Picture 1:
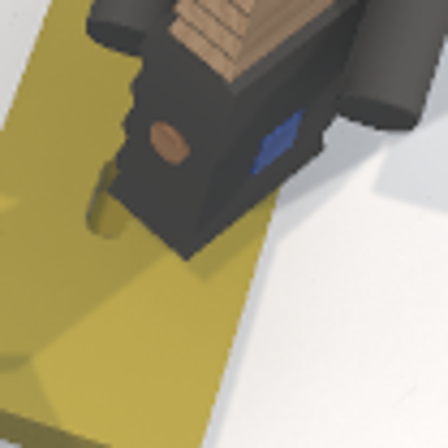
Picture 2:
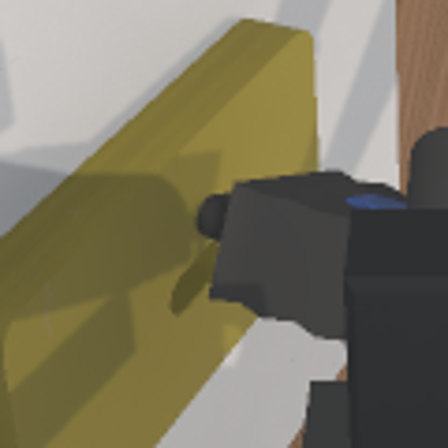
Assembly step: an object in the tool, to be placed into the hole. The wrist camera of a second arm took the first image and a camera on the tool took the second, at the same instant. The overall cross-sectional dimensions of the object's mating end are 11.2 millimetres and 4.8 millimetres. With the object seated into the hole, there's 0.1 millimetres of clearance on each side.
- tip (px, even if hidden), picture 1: (205, 205)
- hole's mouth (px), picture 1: (114, 196)
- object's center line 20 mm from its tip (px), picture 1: (235, 105)
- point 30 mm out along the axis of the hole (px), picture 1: (145, 61)
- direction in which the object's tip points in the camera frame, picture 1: [-0.01, 0.53, 0.85]
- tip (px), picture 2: (222, 212)
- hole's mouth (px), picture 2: (197, 278)
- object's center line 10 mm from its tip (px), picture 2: (296, 236)
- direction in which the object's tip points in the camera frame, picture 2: [-0.90, -0.21, 0.38]
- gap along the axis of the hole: 4.3 mm
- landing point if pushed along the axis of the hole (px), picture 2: (189, 203)
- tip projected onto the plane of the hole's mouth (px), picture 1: (200, 222)
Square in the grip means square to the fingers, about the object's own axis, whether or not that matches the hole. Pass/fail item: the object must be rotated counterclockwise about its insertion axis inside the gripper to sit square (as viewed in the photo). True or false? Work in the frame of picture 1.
True
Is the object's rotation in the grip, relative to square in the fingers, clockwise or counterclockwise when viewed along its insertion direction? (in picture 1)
Clockwise
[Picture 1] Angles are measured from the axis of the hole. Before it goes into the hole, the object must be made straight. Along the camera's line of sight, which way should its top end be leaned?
Toward the camera
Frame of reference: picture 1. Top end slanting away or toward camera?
away
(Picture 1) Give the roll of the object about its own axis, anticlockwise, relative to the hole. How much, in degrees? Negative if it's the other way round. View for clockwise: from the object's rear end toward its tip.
-29
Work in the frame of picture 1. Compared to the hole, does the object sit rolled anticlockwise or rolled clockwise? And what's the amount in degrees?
clockwise, 29°
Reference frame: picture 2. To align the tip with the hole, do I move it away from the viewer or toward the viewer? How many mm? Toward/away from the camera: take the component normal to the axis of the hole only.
away, 7.4 mm
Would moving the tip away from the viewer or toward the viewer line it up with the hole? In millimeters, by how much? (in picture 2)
away, 7.4 mm
